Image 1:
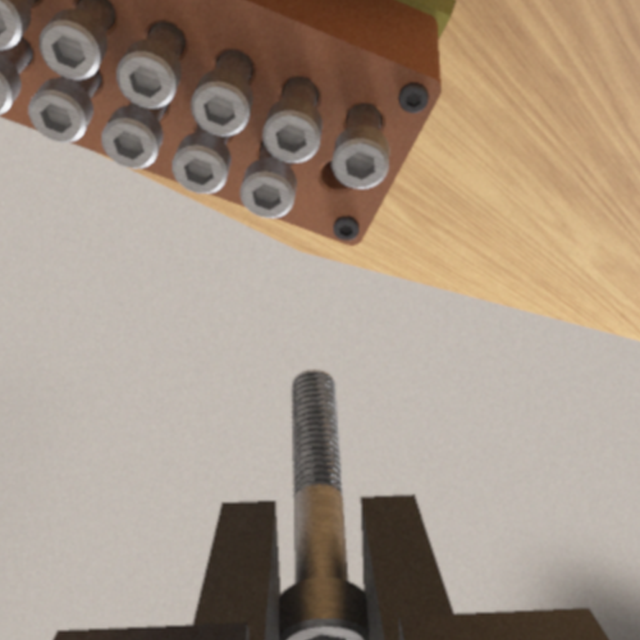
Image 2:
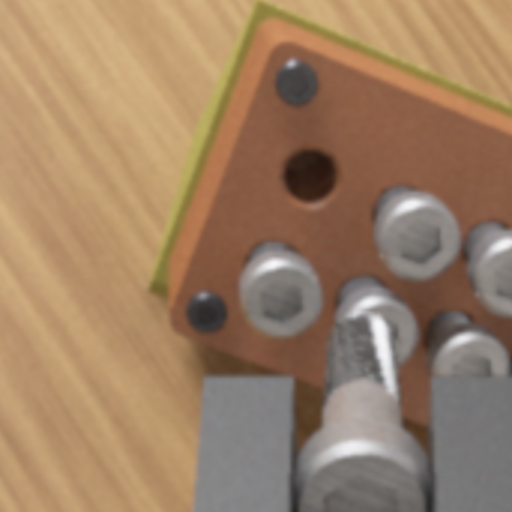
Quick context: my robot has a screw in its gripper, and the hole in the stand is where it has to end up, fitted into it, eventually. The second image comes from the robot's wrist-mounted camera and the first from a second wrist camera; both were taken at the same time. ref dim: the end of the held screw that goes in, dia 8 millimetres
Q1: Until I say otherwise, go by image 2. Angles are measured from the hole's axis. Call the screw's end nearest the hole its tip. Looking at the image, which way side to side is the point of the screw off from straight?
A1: Right

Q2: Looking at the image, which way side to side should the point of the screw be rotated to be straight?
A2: Left

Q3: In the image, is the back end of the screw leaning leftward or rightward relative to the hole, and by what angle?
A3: Leftward, 7°

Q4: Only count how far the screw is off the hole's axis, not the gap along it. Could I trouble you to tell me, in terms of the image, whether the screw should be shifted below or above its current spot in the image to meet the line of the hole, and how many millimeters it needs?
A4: Above, 4.4 mm
